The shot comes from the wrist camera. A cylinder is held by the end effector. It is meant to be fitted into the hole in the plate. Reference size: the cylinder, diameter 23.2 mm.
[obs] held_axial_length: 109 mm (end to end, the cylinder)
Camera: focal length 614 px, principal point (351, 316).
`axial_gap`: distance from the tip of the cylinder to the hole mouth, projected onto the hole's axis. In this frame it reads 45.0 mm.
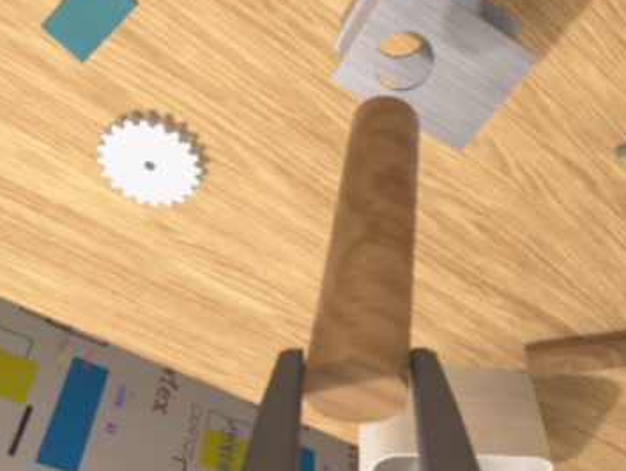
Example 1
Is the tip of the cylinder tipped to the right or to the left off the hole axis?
Right
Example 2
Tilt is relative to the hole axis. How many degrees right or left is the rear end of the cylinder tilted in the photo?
6° left.
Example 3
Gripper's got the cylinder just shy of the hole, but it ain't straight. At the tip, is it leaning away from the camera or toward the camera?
Away
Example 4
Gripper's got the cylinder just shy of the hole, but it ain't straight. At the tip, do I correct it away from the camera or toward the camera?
Toward
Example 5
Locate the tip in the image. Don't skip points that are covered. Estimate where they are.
(385, 128)
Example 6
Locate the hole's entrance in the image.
(403, 62)
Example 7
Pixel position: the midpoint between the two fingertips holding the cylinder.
(357, 356)
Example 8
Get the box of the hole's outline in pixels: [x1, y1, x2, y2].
[372, 31, 434, 90]
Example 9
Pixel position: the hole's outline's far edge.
(406, 90)
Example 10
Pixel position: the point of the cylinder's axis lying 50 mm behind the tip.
(374, 222)
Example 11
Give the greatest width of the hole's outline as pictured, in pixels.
63 px
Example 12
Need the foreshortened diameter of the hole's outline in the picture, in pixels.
58 px
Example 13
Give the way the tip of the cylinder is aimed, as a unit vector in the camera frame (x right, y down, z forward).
[0.10, -0.73, 0.67]
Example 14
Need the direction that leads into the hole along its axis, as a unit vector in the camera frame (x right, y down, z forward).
[-0.01, -0.75, 0.67]
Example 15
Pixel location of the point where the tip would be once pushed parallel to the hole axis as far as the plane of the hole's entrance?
(380, 64)
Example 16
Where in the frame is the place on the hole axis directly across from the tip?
(412, 125)
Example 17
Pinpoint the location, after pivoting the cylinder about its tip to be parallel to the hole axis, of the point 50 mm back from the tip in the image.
(393, 224)
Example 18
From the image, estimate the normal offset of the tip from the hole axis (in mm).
9 mm
